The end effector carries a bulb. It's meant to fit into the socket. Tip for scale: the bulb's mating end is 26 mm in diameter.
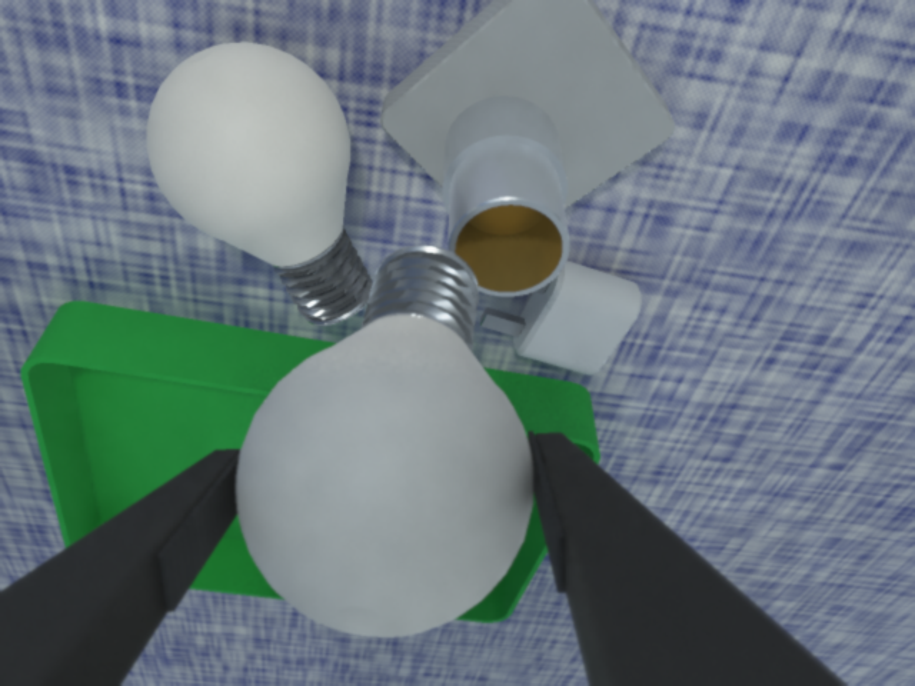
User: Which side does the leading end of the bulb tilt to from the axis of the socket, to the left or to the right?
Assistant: right
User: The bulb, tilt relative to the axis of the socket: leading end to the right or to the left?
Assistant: right
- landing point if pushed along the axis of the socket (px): (429, 260)
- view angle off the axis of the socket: 36 degrees
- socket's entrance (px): (508, 250)
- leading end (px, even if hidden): (427, 285)
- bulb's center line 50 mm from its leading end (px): (394, 446)
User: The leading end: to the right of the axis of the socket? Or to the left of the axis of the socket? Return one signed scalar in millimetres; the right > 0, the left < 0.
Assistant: -20
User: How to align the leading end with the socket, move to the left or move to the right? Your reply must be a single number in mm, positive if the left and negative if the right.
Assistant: -20
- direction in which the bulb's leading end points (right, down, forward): [0.10, -0.68, 0.72]
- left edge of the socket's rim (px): (455, 250)
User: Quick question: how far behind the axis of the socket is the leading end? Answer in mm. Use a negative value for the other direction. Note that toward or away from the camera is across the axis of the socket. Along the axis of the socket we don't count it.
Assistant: +3
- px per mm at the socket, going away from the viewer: 3.3
